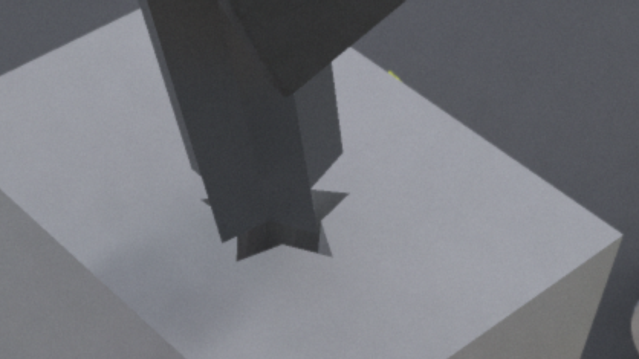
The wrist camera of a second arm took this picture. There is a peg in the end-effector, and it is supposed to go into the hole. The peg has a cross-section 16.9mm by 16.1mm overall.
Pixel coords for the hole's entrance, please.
(277, 213)
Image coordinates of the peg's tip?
(268, 183)
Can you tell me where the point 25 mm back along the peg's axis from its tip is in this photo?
(234, 35)
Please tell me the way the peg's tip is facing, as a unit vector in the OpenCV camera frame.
[0.15, 0.37, 0.92]
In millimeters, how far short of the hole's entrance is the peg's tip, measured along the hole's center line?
6 mm
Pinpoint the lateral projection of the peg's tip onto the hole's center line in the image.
(280, 175)
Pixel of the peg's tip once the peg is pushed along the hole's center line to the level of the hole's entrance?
(265, 221)
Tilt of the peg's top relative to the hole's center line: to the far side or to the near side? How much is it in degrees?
Near side, 15.8 degrees
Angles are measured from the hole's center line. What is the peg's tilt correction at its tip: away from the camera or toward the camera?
The tip needs 15.8° toward the camera.
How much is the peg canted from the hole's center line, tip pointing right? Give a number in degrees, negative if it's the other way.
8.8
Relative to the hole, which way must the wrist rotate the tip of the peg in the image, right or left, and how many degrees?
Left, 8.8 degrees
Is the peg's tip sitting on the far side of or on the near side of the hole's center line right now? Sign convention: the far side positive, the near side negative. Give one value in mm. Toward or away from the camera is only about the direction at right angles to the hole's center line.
-1
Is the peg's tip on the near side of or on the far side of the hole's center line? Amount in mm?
Near side, 1 mm
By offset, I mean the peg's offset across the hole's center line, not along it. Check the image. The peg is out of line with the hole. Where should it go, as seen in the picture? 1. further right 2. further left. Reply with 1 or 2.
1
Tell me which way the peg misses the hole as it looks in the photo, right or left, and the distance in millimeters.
Left, 1 millimeter
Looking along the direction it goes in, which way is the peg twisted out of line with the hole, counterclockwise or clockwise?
It's twisted 4.4° clockwise out of line.
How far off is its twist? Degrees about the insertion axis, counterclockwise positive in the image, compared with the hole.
-4.4
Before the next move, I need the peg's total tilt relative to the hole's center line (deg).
18.0 degrees
